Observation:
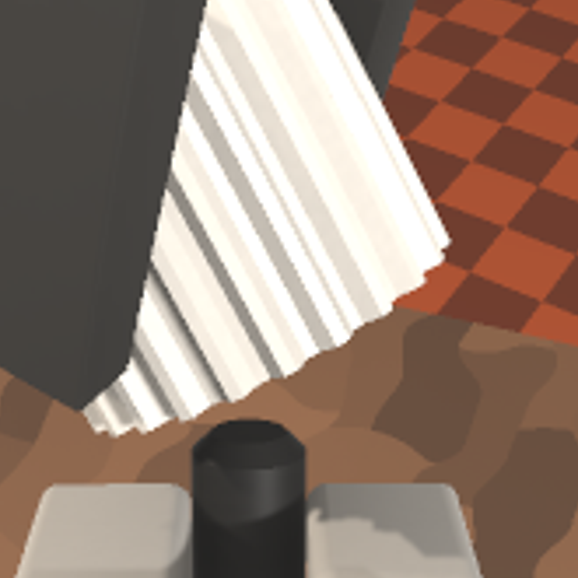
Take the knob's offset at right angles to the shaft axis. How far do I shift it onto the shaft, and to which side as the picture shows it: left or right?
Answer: 1.3 mm to the left

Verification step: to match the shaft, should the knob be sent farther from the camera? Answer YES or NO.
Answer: YES

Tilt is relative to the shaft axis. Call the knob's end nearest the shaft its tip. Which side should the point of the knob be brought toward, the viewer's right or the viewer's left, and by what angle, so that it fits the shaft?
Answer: The viewer's left, 28°

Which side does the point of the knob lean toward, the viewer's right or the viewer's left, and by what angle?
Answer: The viewer's right, 28°

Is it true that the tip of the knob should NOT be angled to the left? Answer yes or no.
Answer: no
